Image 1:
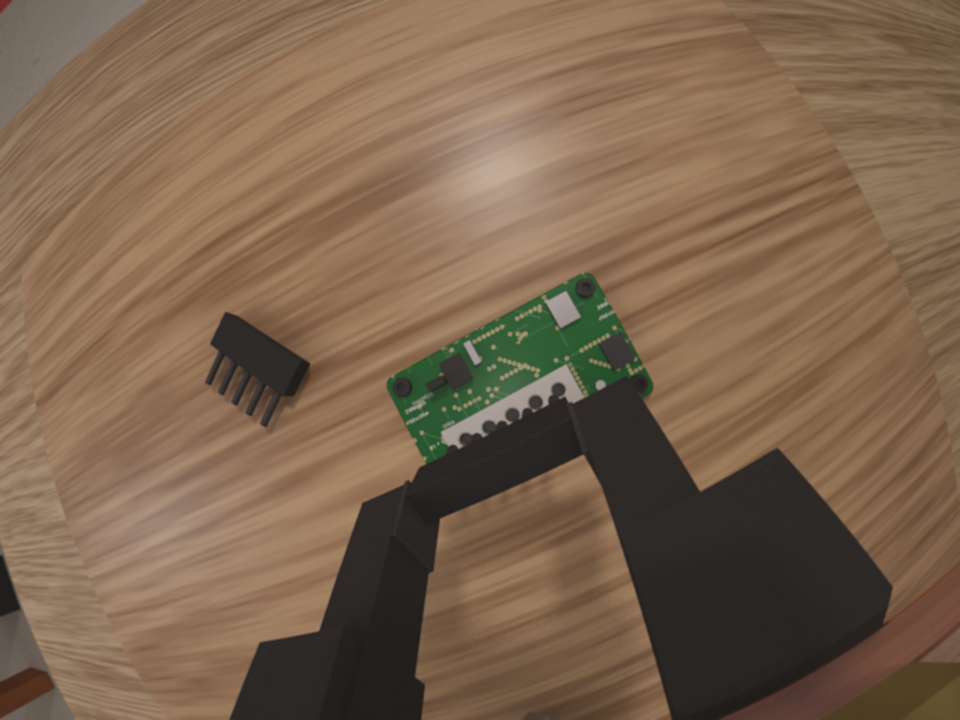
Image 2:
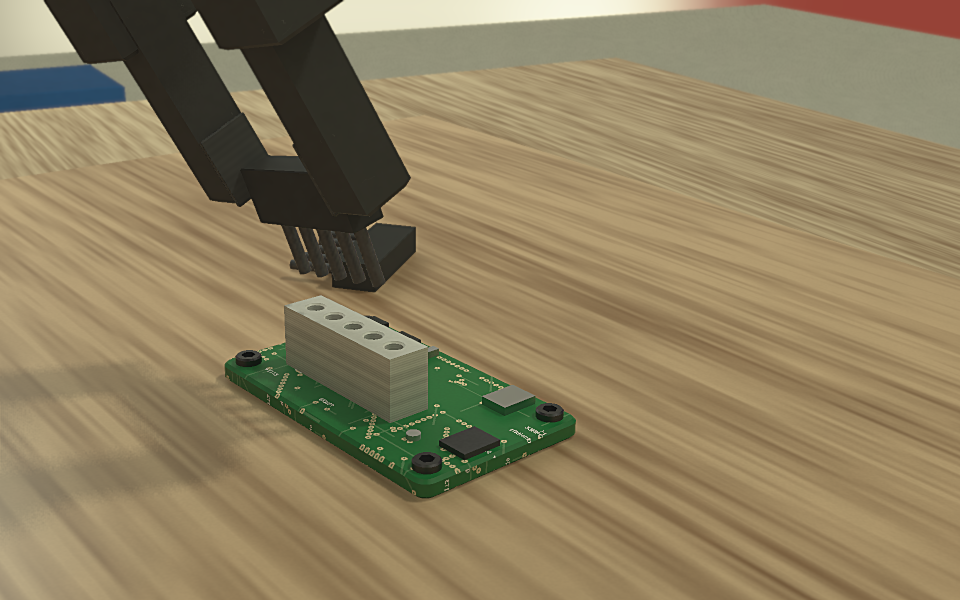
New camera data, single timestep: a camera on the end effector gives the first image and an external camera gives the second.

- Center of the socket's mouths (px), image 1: (512, 415)
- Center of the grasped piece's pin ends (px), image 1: (502, 425)
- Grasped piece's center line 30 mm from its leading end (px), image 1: (493, 476)
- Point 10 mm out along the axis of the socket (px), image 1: (513, 416)
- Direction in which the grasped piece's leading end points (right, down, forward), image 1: [0.11, -0.23, 0.97]
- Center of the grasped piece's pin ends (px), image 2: (340, 277)
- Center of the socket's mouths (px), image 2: (353, 325)
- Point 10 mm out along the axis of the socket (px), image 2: (352, 287)
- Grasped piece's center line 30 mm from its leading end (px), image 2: (298, 163)
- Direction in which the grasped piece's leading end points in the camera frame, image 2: [0.29, 0.88, 0.37]
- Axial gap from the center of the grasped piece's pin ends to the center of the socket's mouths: 11.5 mm
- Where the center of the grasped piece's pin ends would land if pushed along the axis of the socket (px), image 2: (341, 321)
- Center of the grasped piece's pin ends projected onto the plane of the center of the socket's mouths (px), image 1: (502, 423)
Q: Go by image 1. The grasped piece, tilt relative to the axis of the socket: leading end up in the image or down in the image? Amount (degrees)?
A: Up, 18°
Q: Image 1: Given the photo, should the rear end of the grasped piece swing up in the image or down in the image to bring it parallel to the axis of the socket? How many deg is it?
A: Up, 18°
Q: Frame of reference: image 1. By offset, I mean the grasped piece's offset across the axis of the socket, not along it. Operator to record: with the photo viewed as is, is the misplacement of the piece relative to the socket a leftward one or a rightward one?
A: Leftward
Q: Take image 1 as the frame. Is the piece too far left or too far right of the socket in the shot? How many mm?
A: Left, 3.1 mm
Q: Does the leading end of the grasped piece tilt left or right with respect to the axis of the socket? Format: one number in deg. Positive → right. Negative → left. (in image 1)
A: +3
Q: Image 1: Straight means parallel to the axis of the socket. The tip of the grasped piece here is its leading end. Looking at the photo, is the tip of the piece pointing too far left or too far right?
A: It's pointing too far right.
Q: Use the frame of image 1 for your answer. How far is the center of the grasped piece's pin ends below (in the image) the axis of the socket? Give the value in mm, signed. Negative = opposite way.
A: +2.4
